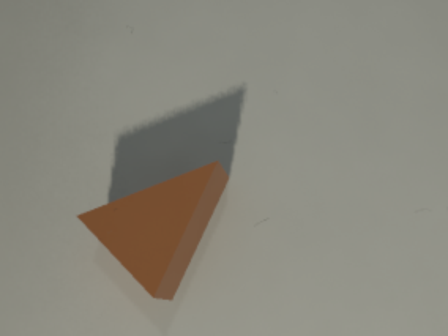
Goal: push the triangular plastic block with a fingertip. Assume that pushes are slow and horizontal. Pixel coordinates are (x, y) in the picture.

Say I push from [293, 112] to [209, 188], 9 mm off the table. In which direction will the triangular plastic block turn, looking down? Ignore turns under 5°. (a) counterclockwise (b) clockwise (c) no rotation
c
